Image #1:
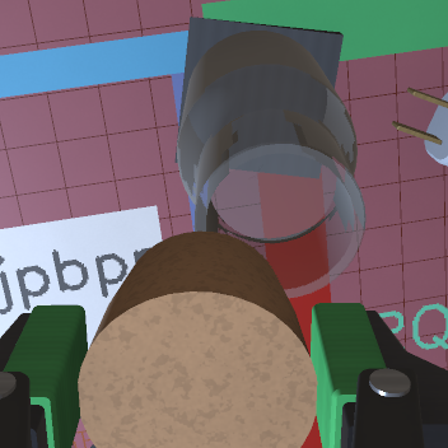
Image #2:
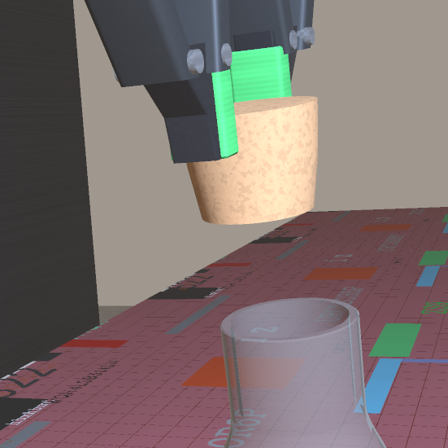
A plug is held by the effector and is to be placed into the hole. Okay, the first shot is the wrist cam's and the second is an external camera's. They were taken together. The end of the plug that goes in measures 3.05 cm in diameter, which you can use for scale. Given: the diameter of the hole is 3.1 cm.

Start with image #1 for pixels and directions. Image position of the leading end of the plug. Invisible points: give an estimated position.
x=202, y=304
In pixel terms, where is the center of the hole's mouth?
x=280, y=223
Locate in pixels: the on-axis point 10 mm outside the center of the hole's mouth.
x=284, y=244
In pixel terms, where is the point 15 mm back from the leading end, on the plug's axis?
x=200, y=357
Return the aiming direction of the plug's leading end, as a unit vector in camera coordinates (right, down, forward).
[-0.01, -0.30, 0.95]
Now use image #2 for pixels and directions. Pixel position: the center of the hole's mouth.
x=288, y=317
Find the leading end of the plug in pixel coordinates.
x=257, y=211
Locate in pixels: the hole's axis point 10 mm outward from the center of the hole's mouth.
x=285, y=280
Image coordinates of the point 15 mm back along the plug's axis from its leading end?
x=251, y=148
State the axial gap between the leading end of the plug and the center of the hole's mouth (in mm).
31.6
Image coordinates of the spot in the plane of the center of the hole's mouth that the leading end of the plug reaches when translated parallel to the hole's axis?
x=270, y=337
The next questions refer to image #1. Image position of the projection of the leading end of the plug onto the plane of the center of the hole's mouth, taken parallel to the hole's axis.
x=206, y=225
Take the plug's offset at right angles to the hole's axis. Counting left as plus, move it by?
-15.3 mm
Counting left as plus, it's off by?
15.3 mm
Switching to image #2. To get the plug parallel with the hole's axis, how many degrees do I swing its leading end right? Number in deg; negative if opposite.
0
